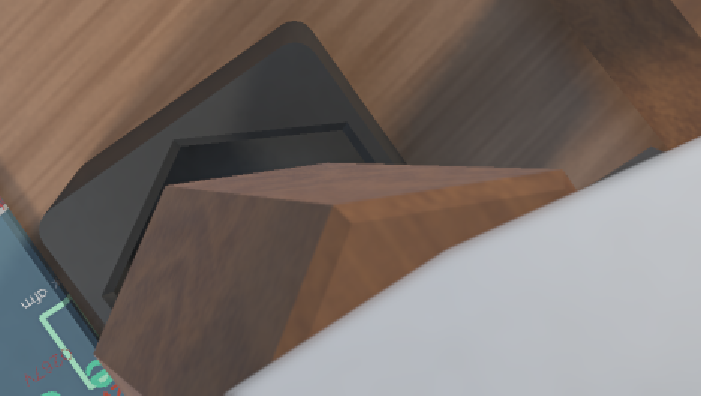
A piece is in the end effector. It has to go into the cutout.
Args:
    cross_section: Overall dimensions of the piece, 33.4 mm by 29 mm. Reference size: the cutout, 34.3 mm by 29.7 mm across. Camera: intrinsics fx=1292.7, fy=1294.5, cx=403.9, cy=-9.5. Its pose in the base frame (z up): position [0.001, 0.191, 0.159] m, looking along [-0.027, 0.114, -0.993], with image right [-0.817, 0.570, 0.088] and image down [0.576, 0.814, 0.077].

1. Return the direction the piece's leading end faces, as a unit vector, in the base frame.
[0.36, -0.03, -0.93]
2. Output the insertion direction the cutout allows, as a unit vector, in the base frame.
[0.00, 0.00, -1.00]
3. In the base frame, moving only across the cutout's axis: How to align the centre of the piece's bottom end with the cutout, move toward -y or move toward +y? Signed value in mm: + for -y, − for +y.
0.4
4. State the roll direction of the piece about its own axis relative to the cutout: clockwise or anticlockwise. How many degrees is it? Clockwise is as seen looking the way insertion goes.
0°
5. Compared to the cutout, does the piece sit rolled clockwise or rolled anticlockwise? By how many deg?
0°
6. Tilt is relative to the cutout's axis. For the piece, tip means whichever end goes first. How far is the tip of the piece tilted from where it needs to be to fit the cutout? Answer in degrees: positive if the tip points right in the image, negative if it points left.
-17°
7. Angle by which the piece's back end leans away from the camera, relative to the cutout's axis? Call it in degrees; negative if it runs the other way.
-12
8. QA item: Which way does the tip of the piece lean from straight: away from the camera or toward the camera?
The tip leans 12° away from the camera.
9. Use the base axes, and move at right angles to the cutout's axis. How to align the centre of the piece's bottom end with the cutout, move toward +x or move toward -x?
-x
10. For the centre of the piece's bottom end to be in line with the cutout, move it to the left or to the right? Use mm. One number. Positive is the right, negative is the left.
1.2
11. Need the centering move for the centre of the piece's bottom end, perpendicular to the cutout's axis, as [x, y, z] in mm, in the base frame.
[-1.8, -0.4, 0.0]
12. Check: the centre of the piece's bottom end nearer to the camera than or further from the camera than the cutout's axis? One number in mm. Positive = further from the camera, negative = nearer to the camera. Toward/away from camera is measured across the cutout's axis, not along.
1.4
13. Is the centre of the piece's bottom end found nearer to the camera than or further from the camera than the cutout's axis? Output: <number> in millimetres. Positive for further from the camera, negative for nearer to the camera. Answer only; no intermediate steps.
1.4
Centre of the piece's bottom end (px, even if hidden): (261, 320)
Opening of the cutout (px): (274, 277)
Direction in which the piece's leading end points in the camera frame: [-0.39, 0.11, 0.91]
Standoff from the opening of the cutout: 9.8 mm
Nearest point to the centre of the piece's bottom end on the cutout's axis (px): (273, 306)
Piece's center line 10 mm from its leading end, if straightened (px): (258, 356)
